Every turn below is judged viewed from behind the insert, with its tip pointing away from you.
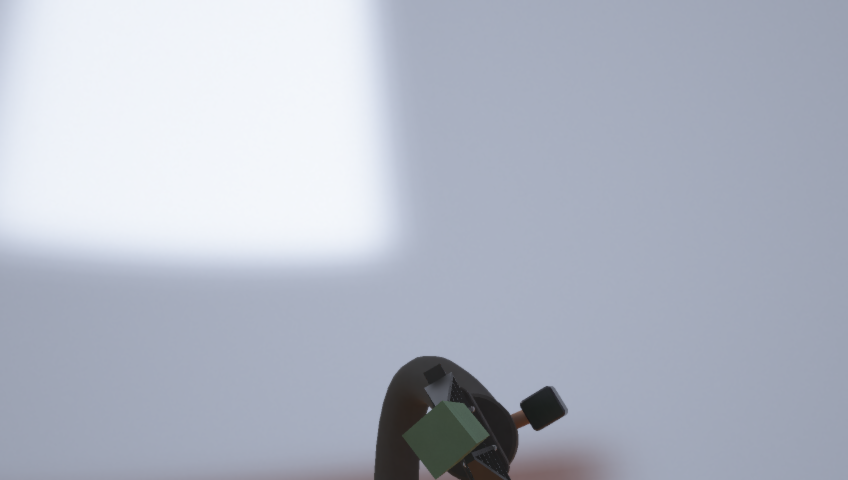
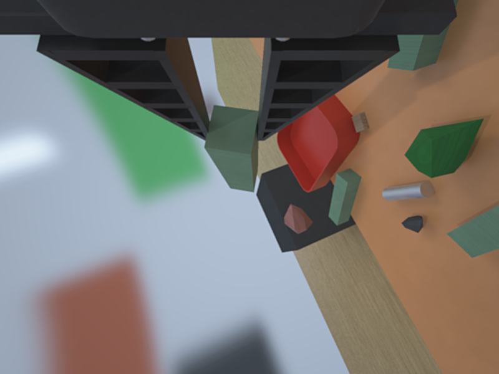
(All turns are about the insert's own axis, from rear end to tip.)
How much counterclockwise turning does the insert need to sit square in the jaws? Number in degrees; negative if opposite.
10.2

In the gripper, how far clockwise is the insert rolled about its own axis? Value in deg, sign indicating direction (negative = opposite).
10.2
